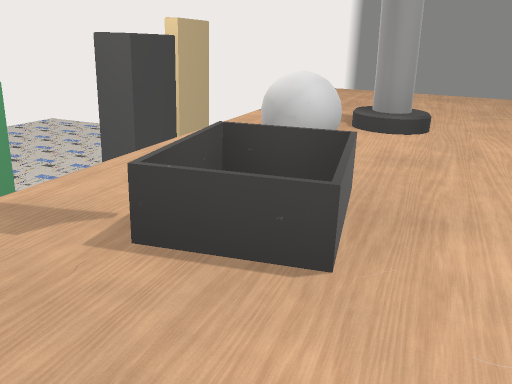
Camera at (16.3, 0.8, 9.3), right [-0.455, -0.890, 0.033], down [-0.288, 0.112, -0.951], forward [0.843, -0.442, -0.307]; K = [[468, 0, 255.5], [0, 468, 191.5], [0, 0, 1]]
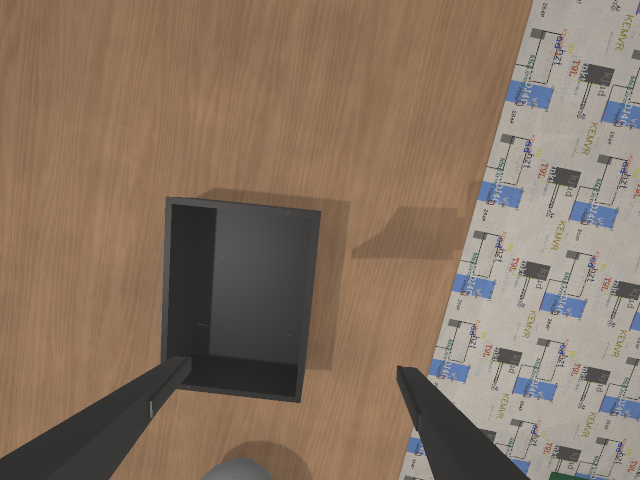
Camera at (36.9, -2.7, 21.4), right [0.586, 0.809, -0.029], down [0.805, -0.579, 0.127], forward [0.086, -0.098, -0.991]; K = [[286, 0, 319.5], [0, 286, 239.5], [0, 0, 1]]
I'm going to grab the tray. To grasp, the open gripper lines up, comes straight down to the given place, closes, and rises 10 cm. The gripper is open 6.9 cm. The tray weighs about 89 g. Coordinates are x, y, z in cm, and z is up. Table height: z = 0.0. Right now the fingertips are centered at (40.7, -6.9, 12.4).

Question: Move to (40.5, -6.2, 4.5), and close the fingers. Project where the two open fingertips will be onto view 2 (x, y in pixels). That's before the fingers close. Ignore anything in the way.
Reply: (259, 283) and (373, 288)

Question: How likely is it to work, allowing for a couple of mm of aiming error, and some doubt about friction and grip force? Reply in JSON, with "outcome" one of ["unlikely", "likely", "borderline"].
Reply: {"outcome": "unlikely"}
